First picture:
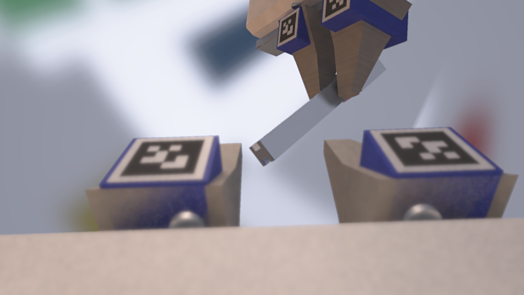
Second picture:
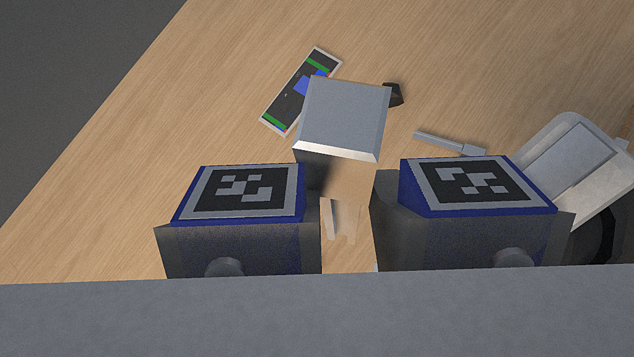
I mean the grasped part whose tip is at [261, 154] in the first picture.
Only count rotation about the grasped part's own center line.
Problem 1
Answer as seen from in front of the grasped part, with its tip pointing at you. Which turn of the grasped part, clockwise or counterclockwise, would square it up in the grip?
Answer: Clockwise
